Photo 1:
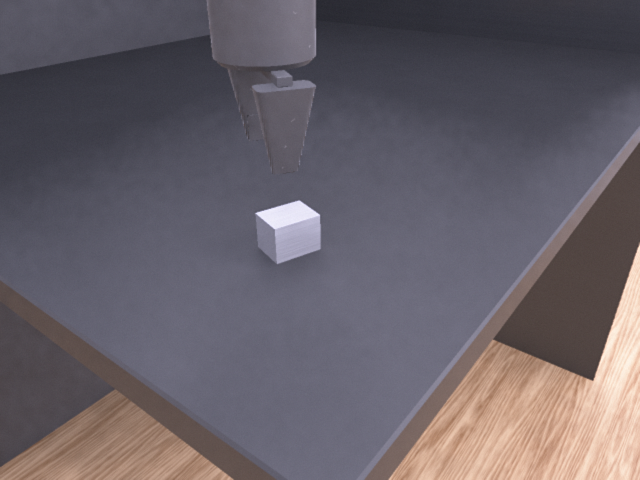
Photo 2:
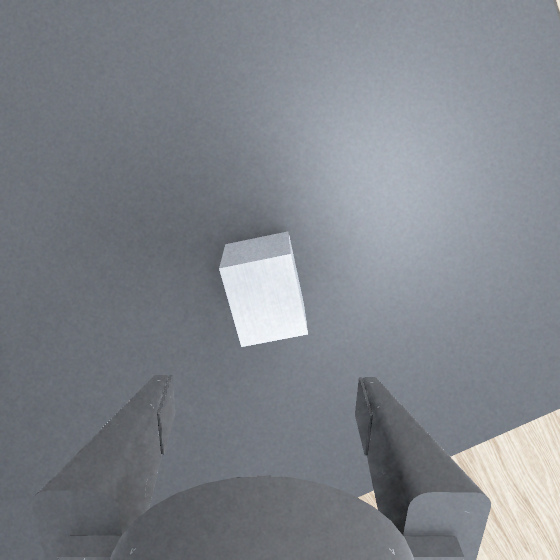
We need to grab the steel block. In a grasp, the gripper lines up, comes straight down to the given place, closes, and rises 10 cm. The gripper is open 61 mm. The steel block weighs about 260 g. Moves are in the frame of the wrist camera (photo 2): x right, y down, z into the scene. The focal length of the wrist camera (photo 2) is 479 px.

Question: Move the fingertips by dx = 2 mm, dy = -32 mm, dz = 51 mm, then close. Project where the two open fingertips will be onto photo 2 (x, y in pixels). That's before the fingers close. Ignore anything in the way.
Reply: (205, 293) and (343, 295)

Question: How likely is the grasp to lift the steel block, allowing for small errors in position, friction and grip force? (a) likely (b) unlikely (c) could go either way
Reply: a

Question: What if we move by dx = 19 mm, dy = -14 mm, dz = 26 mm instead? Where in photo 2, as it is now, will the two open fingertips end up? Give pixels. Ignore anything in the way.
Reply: (237, 341) and (393, 343)
